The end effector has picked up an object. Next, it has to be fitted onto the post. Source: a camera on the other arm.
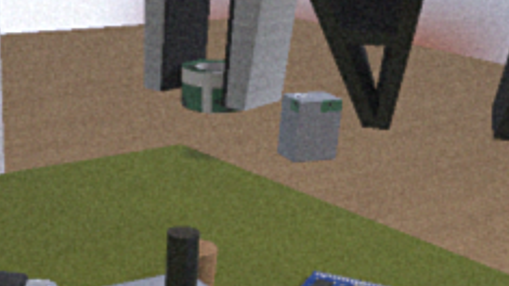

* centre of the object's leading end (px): [215, 105]
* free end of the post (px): [183, 232]
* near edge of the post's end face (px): [183, 238]
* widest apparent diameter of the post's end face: 33 px
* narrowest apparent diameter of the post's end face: 12 px
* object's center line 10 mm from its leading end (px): [215, 72]
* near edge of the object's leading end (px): [215, 113]
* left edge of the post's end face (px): [167, 231]
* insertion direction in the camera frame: [-0.06, 0.90, 0.43]
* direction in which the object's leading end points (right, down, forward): [-0.03, 0.90, 0.44]
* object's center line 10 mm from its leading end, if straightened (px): [217, 72]
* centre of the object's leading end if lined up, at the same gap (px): [189, 111]
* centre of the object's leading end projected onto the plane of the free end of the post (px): [207, 222]
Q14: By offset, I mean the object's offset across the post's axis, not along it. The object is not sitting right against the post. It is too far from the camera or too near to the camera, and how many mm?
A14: Too far from the camera, by 9.4 mm.
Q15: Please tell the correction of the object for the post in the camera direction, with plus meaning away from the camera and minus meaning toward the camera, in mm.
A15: -9.4 mm
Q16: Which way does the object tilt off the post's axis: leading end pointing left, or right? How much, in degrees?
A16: right, 2°
